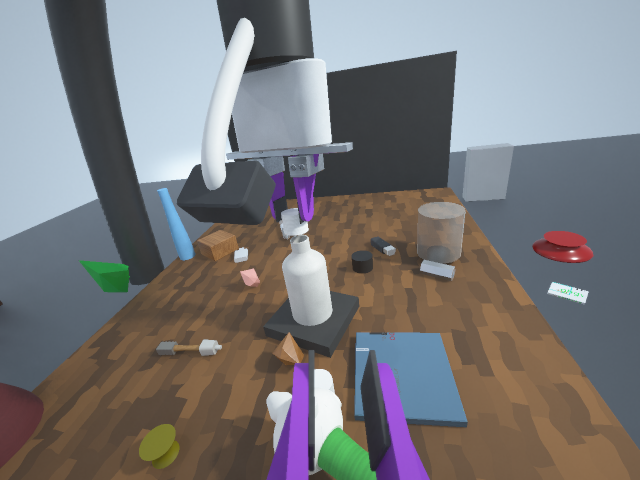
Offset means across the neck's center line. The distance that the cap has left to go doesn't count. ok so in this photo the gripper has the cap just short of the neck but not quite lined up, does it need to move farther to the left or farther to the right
farther to the right
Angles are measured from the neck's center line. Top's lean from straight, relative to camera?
5° away from the camera.
